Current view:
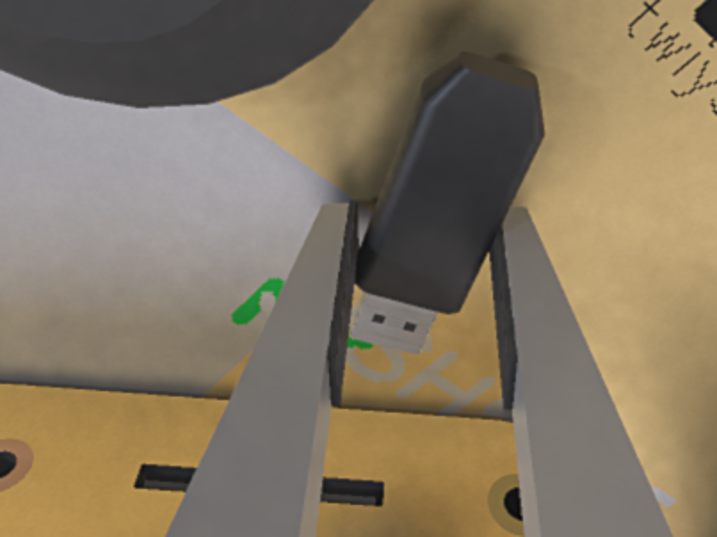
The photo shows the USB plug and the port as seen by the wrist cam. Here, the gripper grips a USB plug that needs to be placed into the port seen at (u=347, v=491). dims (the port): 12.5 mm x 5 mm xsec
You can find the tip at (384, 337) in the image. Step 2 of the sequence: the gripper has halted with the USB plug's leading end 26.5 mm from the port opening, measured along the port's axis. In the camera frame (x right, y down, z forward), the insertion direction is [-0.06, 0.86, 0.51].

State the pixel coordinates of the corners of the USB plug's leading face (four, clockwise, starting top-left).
(350, 319), (418, 336), (418, 356), (348, 338)
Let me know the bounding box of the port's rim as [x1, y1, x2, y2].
[309, 476, 384, 506]
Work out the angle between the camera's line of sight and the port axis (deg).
36
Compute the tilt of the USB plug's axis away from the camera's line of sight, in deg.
48
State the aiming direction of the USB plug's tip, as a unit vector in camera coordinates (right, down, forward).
[-0.31, 0.82, 0.48]
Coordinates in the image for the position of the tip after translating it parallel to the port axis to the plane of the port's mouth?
(376, 444)
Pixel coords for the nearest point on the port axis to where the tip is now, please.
(352, 382)
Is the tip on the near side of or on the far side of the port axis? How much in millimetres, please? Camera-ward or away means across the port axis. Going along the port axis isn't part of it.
10.0 mm to the far side
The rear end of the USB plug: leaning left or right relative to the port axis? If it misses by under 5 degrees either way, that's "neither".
right
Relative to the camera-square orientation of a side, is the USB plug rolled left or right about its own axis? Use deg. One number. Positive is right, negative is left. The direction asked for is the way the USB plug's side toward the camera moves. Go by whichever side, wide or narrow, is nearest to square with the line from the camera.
14
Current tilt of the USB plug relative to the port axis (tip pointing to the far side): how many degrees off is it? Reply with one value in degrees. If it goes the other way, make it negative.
0
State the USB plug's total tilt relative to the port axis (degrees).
15
